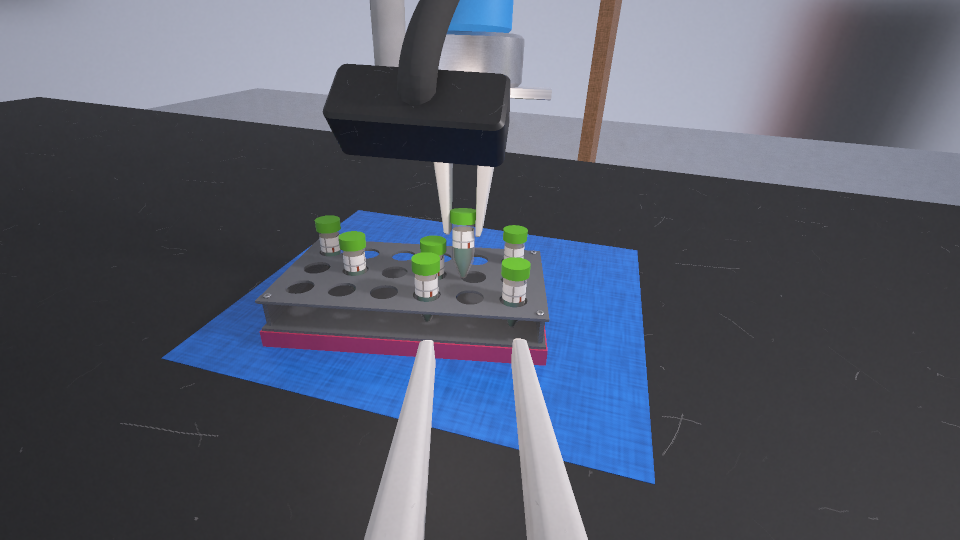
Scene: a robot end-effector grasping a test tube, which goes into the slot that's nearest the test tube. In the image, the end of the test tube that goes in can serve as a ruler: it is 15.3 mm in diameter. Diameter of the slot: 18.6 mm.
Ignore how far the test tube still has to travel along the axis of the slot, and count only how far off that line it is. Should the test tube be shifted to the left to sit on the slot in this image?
No
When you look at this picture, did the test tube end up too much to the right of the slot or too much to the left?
left
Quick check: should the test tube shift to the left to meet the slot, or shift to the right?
It should shift to the right.
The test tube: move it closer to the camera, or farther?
Farther
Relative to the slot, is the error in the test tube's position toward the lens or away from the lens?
Toward the lens
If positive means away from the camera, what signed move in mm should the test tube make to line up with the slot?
+4.3 mm
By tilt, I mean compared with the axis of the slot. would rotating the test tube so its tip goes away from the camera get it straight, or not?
yes
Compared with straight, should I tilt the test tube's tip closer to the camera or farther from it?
Farther from the camera.
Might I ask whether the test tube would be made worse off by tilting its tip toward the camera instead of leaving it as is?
Yes
